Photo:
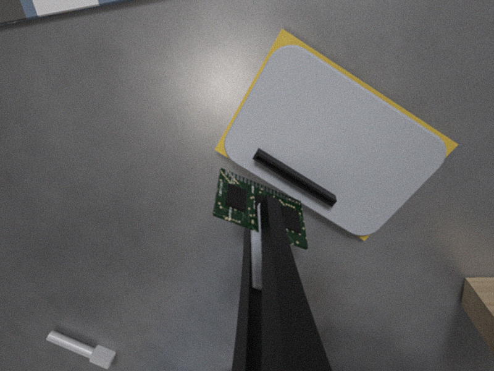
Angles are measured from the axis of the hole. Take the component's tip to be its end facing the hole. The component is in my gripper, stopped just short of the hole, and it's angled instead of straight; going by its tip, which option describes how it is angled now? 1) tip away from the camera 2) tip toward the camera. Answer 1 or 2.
2
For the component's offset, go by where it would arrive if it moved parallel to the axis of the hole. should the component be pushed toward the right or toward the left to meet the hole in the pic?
toward the right
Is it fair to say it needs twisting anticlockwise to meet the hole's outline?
No
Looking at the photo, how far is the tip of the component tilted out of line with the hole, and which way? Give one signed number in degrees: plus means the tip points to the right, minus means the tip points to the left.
-9°
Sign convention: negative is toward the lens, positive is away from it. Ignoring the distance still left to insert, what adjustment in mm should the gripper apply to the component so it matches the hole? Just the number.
-3.3
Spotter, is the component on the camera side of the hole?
No
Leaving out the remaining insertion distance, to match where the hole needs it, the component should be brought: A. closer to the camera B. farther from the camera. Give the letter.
A
